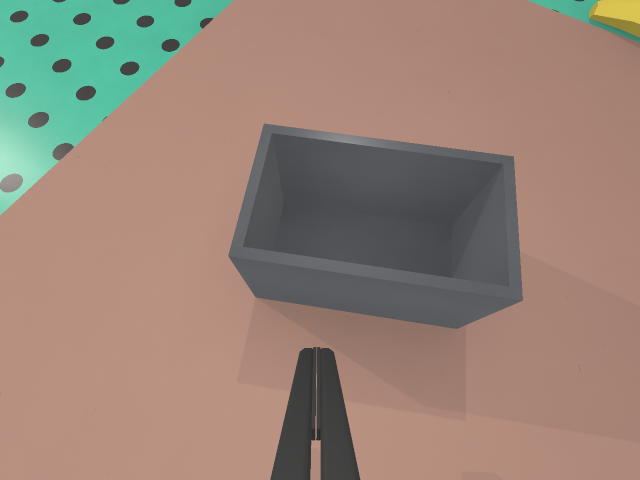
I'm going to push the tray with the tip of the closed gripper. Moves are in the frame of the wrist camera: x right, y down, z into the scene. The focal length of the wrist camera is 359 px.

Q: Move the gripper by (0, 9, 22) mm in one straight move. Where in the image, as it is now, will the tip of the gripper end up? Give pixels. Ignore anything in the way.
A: (316, 358)

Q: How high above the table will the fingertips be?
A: 26 mm

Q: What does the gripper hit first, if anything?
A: Nothing

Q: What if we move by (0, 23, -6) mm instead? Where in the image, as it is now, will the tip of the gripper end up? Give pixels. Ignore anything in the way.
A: (316, 435)

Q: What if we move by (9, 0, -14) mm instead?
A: (347, 368)
